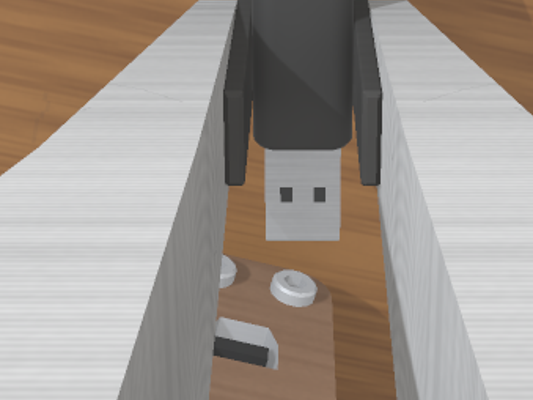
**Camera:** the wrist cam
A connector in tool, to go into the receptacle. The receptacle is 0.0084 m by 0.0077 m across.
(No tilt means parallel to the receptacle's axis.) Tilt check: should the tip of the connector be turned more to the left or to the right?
left
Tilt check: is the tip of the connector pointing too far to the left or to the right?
right
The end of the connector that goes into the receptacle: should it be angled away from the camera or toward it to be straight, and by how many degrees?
Toward the camera, 2°
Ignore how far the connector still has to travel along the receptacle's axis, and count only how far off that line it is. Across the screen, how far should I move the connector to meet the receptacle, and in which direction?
3 mm to the left
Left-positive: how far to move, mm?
3 mm
